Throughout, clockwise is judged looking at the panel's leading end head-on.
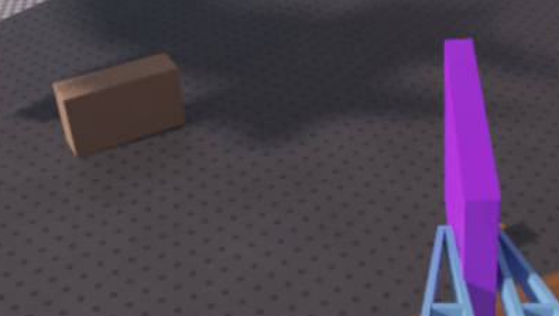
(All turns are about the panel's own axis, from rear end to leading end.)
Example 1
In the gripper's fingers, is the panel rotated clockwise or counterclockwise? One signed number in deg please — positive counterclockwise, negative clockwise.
-5

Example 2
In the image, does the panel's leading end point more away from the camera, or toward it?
away
